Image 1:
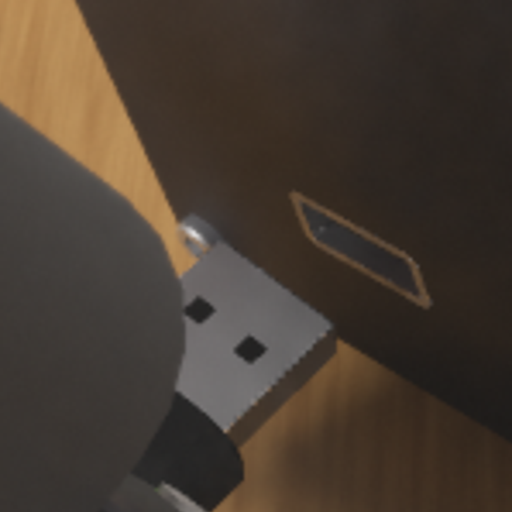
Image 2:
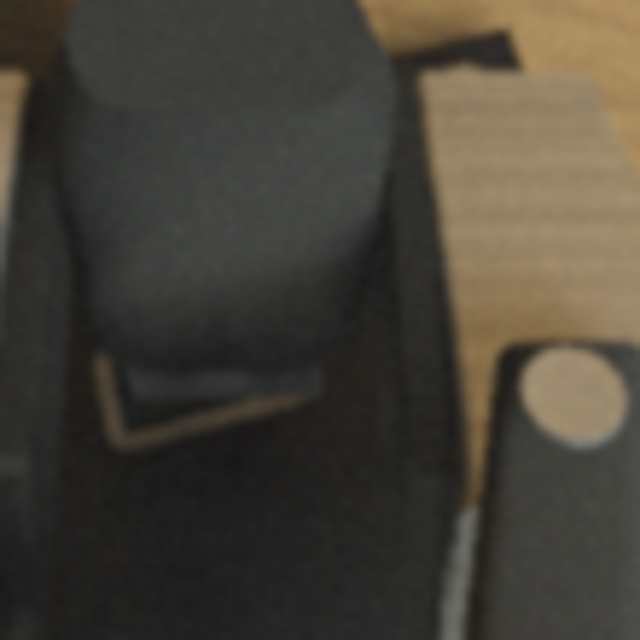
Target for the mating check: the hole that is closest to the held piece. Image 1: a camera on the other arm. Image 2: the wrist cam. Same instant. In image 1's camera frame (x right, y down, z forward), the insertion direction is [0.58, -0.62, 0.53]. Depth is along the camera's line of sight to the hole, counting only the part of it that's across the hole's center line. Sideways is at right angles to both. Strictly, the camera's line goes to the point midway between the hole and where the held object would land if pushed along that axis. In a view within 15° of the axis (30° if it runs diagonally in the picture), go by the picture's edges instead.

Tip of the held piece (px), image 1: [280, 294]
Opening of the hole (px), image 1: [360, 249]
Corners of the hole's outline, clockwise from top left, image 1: [298, 198], [409, 261], [422, 299], [313, 237]
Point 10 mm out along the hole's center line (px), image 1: [270, 334]
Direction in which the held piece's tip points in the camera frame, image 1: [0.58, -0.62, 0.53]
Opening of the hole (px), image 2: [204, 373]
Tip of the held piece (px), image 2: [223, 361]
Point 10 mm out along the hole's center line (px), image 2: [203, 326]
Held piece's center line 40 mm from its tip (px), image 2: [220, 110]
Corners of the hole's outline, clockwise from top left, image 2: [108, 361], [282, 314], [301, 385], [124, 435]
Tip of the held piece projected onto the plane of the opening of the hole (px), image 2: [223, 395]
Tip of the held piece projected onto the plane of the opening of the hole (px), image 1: [347, 231]
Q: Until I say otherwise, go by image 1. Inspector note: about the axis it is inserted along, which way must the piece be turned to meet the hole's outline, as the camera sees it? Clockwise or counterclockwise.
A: counterclockwise
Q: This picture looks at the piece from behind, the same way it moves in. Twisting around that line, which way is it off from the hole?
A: Clockwise.
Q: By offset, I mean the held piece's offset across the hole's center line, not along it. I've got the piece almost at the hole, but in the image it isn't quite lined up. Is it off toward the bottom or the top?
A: top
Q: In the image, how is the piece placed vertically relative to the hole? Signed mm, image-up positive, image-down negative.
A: +1.7 mm
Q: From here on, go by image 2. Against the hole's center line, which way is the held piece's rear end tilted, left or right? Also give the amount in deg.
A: 0°
